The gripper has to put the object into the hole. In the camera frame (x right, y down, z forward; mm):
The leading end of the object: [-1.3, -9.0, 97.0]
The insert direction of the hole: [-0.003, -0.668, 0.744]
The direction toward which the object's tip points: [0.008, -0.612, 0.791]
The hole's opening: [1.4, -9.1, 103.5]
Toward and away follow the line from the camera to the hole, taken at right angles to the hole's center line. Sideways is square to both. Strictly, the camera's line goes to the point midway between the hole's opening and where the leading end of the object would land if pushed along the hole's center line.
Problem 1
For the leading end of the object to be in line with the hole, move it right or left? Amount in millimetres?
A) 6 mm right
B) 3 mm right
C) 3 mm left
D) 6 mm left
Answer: B

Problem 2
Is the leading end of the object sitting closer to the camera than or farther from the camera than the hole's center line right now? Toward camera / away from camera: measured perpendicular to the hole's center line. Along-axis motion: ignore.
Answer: Closer

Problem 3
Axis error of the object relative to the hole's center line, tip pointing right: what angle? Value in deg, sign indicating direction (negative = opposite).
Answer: 1

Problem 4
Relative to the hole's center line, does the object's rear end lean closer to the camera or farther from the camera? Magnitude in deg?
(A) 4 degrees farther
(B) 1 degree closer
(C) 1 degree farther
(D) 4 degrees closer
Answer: D
